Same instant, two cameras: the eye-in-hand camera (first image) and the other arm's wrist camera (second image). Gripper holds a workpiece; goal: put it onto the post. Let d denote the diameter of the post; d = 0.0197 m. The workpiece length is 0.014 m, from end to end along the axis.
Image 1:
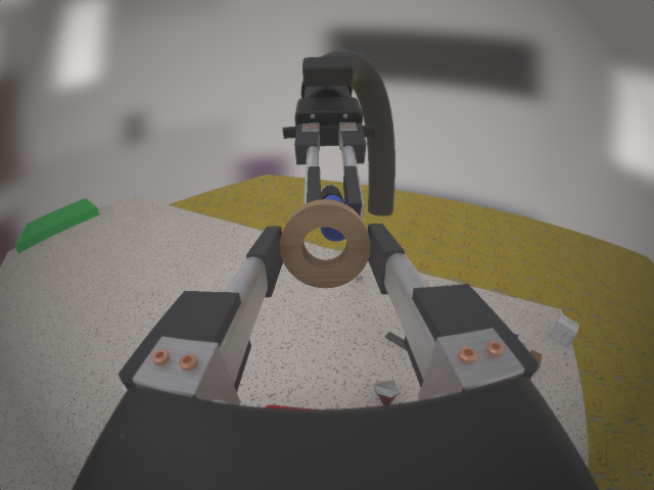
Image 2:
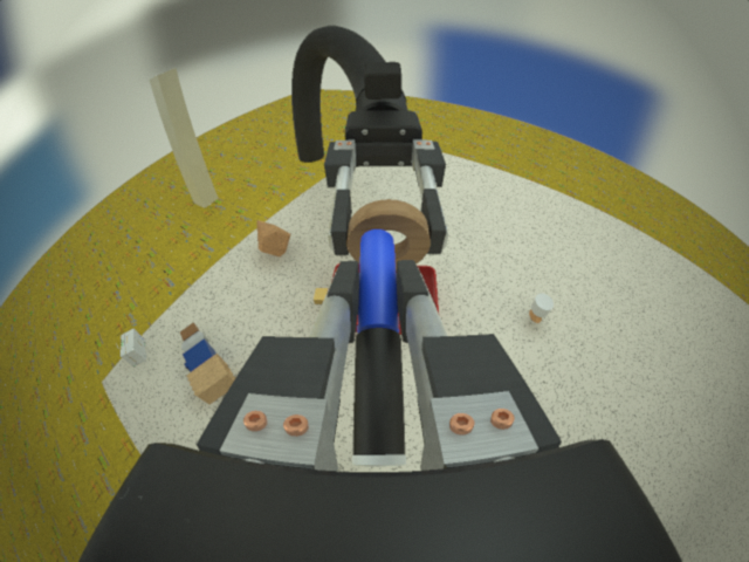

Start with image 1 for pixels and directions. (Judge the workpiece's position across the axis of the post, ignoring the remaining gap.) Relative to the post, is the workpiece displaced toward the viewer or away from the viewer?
Away from the viewer

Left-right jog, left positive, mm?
-7 mm

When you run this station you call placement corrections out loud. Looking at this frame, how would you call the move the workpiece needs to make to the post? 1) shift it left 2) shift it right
2

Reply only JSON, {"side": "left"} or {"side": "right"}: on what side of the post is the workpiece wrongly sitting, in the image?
{"side": "left"}
